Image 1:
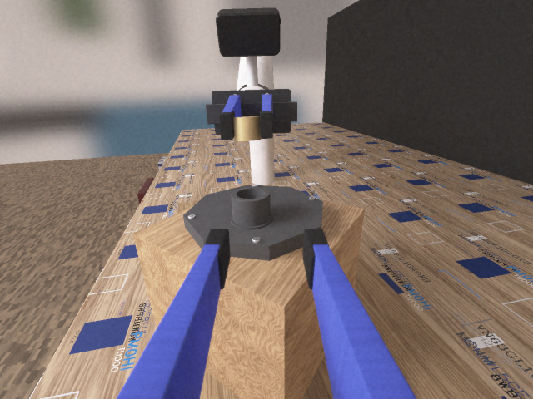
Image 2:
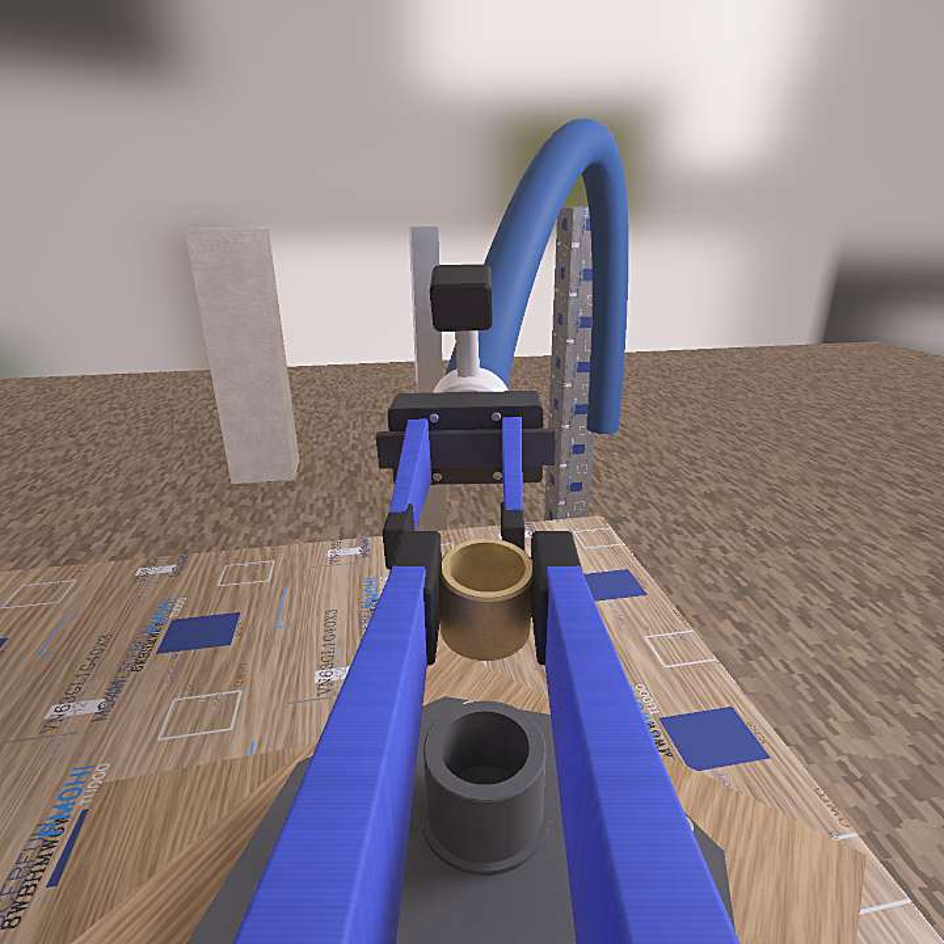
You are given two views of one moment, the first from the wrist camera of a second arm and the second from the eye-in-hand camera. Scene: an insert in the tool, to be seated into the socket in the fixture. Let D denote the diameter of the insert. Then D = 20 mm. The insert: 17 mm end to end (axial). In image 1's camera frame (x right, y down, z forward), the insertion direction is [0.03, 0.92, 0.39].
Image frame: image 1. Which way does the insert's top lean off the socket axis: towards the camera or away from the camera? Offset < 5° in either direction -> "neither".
away
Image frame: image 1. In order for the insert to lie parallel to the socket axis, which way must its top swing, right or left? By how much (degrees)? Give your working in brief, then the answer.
Leading end at (248, 140)
10 mm back along its center line: (247, 126)
If it were straight, that would be at (247, 126)
The difference has a component of 0.2 px left
At about 1.34 px/mm, that's 0.2 / 1.34 = 0.1 mm
Its top leans asin(0.1 / 10) = 1° that way, so its leading end points right
Final answer: right, 1°
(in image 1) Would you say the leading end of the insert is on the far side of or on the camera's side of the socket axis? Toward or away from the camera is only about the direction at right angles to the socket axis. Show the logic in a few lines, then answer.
Image 1: leading end at (248, 140), socket at (250, 193)
Image 2: leading end at (485, 625), socket at (484, 745)
Let g be the gap along the axis, d the offset away from image 1's camera, and s the offset to the right in image 1
s ≈ 0.2 mm
In image 1 it looks 40.3 mm out along the axis: 0.93 g + 0.37 d = 40.3
In image 2 it looks 24.0 mm out along the axis: 0.67 g - 0.74 d - 0.04 s = 24.0
Solving: g = 41.3 mm, d = 5.0 mm
Final answer: far side
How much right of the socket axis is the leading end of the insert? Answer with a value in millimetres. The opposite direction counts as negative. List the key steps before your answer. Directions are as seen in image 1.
Leading end at (248, 140), socket at (250, 193)
Gap along the axis ≈ 41.4 mm
Pushed straight in, it lands at (250, 191)
Its miss has a component of 0.3 px right
Scale that way ≈ 1.24 px/mm
Offset = 0.3 / 1.24 = 0.2 mm
Final answer: 0.2
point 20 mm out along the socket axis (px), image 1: (249, 169)
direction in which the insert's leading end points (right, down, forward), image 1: [0.05, 0.96, 0.27]
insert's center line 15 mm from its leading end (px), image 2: (486, 573)
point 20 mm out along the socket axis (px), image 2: (484, 684)
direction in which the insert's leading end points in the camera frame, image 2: [-0.03, 0.87, 0.50]
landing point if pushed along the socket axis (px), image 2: (485, 761)
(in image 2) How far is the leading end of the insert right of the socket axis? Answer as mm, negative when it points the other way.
0.1
